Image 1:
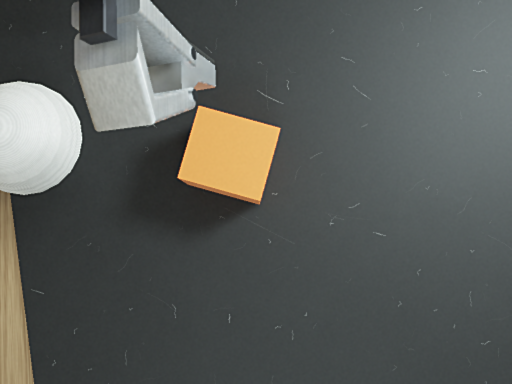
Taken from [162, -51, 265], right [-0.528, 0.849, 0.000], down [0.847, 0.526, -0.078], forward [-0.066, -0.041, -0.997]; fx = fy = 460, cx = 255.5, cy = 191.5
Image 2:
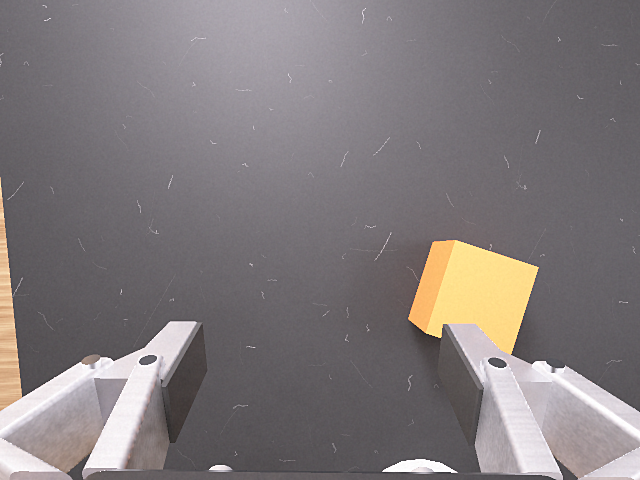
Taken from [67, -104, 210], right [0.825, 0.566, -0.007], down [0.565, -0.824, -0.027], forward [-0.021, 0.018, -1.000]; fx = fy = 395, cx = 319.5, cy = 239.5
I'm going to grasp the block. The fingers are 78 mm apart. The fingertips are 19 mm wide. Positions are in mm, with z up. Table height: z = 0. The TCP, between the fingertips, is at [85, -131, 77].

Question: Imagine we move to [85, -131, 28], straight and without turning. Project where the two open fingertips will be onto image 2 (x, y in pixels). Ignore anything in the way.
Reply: [237, 320] and [407, 321]

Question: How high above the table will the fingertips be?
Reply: 28 mm

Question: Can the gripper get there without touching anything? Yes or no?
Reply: No

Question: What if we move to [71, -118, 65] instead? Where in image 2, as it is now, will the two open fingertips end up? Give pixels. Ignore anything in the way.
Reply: [203, 285] and [416, 287]

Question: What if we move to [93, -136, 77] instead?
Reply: [214, 371] and [449, 372]

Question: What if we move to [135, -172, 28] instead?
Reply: [274, 457] and [446, 458]

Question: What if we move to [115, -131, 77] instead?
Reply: [278, 397] and [514, 399]

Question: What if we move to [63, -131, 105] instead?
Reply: [104, 323] and [399, 325]

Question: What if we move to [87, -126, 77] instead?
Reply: [216, 336] and [451, 338]

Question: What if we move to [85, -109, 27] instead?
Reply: [263, 280] and [433, 281]
